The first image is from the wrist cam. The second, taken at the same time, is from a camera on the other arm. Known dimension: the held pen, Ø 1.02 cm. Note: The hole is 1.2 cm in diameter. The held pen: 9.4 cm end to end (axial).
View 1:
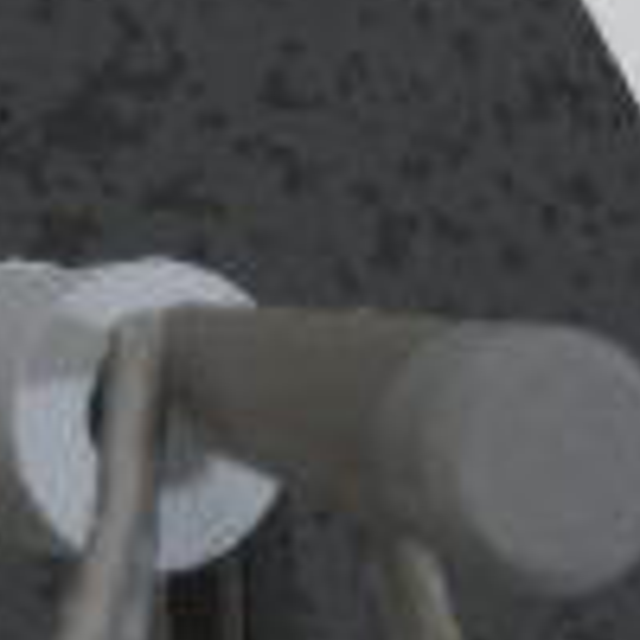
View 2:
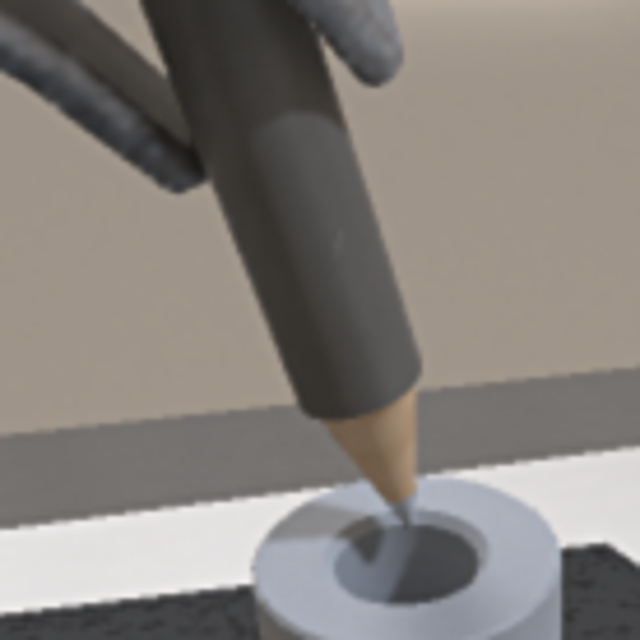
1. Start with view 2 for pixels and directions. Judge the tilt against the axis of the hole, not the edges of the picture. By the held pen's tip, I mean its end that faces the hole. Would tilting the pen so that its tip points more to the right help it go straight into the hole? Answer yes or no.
no

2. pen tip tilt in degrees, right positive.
13

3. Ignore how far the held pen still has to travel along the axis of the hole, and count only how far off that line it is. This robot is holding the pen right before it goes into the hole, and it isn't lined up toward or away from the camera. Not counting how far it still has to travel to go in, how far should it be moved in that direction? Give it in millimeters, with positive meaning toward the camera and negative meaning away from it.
+4.3 mm

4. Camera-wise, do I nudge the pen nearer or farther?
nearer
